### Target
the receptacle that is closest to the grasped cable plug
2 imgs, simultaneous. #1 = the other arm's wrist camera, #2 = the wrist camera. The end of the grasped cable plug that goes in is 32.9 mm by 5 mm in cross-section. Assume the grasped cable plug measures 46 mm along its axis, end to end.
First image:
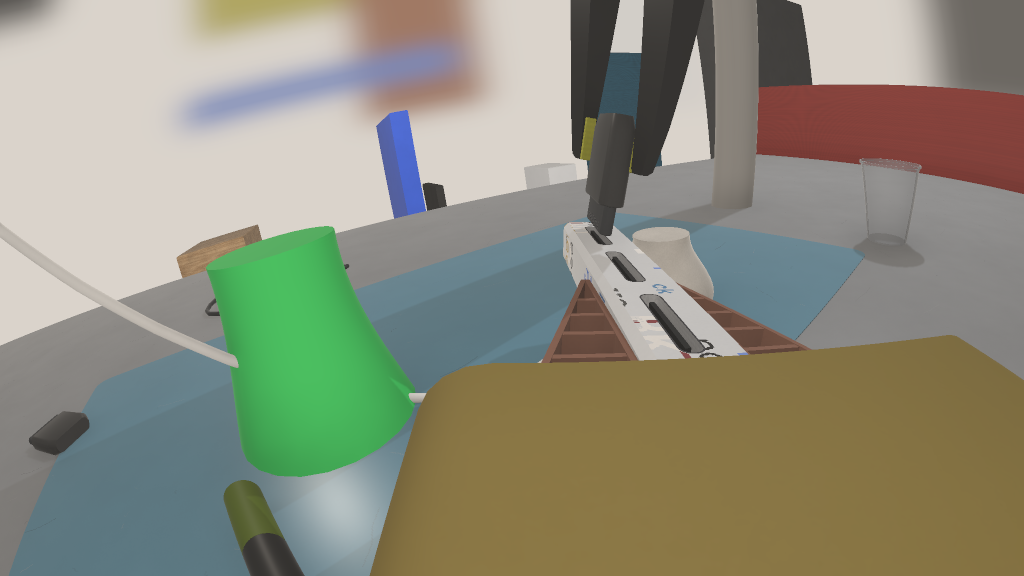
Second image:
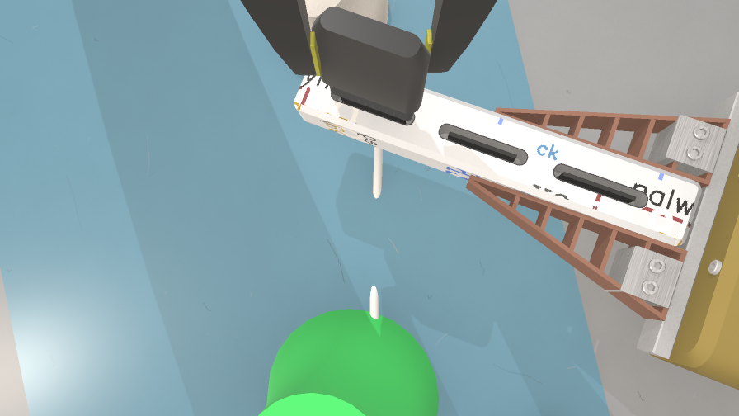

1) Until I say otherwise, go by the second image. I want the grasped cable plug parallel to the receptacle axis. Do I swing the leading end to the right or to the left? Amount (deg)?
right, 6°
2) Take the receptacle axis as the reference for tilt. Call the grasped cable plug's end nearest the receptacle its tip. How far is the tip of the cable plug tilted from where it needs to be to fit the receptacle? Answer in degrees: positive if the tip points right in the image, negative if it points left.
-6°
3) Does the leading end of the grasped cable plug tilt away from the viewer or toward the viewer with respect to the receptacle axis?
toward
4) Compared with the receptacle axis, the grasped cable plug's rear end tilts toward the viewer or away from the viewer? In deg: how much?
away, 5°
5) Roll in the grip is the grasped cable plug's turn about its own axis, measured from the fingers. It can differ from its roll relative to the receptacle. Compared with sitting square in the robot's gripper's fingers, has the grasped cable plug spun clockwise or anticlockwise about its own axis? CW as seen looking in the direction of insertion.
clockwise
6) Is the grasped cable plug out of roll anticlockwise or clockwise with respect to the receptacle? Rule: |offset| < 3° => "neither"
neither
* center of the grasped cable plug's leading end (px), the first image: (598, 225)
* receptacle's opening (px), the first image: (597, 235)
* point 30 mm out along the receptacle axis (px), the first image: (600, 163)
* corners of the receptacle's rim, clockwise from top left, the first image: (584, 227), (596, 227), (612, 244), (599, 244)
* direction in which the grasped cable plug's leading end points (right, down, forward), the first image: [-0.11, 0.92, 0.37]
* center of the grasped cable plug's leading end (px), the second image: (371, 101)
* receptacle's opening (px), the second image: (372, 105)
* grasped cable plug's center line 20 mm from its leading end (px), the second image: (371, 75)
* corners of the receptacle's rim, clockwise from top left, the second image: (335, 85), (415, 113), (410, 126), (330, 97)
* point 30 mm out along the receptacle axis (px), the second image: (364, 74)
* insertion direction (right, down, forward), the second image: [0.09, 0.15, 0.98]
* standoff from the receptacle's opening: 0.40 cm
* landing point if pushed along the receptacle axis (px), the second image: (372, 105)
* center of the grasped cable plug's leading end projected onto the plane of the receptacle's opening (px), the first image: (597, 235)
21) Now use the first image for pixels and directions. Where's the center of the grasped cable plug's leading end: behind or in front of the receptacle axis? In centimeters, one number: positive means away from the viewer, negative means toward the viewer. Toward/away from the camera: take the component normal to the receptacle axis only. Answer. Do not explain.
0.00
